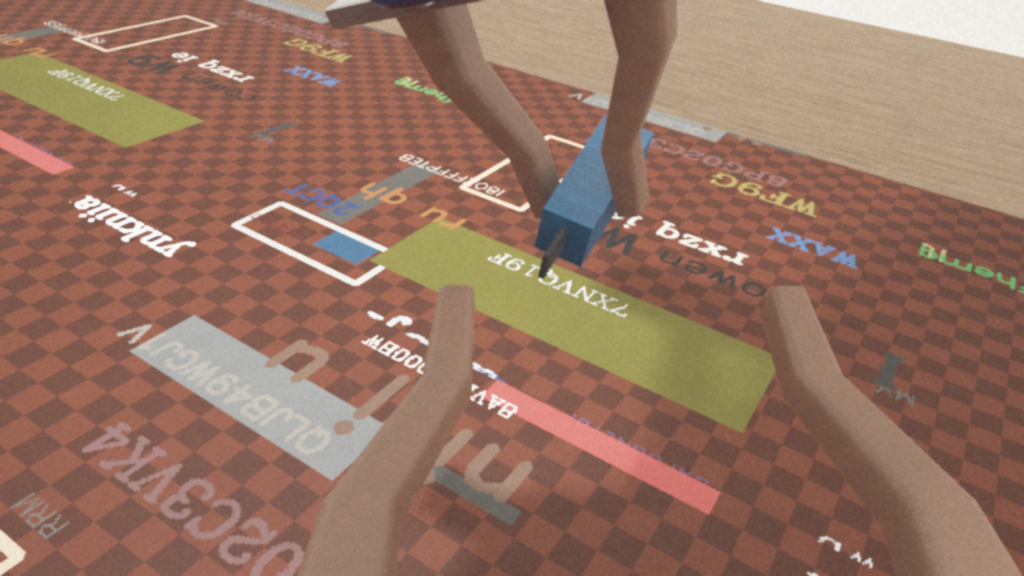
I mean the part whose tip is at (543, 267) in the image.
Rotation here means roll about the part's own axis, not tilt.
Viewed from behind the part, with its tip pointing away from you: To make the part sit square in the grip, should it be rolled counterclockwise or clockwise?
clockwise
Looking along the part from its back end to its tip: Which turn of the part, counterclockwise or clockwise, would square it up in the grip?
clockwise
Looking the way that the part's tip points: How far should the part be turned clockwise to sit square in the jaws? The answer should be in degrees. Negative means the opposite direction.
+28
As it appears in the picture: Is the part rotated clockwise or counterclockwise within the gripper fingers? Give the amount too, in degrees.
28 degrees clockwise
